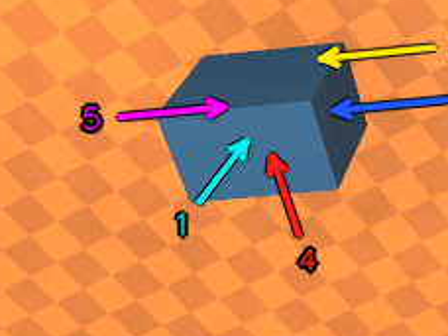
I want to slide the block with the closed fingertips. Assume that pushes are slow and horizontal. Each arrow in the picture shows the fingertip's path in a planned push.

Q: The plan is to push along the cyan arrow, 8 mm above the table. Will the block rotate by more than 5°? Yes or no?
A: Yes
